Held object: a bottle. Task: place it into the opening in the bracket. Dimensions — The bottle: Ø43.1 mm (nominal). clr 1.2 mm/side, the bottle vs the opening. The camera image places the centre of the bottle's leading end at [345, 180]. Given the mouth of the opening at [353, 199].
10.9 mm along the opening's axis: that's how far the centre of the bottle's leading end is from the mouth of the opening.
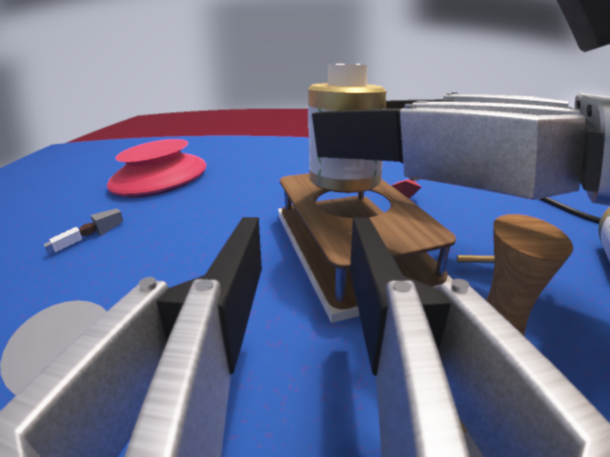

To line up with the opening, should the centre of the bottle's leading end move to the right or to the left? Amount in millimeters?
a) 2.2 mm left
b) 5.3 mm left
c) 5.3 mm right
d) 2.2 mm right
c

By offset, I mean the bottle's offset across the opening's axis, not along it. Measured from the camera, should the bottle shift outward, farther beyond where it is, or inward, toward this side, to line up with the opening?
Inward

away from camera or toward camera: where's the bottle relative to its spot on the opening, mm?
away from camera, 2.5 mm
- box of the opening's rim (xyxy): [316, 185, 390, 216]
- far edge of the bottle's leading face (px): [345, 170]
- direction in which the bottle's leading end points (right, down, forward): [0.02, 0.88, 0.47]
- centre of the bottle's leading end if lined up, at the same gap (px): [354, 182]
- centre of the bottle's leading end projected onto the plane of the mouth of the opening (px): [344, 197]
